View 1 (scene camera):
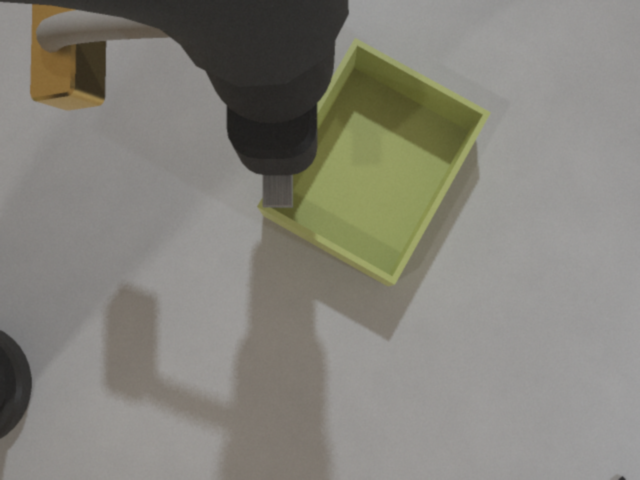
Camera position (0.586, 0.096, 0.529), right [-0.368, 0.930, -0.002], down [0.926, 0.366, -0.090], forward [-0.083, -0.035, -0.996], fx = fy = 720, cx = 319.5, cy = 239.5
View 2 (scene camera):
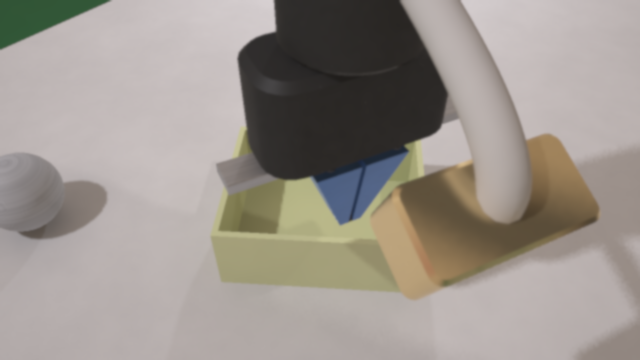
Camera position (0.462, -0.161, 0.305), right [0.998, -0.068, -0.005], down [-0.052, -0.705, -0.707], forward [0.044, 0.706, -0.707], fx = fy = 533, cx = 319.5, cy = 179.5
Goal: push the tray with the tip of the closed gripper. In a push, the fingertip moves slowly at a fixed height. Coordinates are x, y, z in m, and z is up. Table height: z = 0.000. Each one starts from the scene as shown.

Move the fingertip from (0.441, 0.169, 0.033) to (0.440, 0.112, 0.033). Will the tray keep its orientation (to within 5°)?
No

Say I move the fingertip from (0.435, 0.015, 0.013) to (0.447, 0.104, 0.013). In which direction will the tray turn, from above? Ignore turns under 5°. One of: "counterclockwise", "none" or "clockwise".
clockwise

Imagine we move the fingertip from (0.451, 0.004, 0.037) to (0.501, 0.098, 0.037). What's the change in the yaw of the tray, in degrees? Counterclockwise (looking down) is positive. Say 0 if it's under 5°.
29

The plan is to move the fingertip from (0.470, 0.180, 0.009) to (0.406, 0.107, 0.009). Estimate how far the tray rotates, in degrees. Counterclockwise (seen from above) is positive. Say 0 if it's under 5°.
38

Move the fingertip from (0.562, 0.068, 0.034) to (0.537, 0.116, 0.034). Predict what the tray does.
It slides, and turns counterclockwise by about 25° (seen from above).
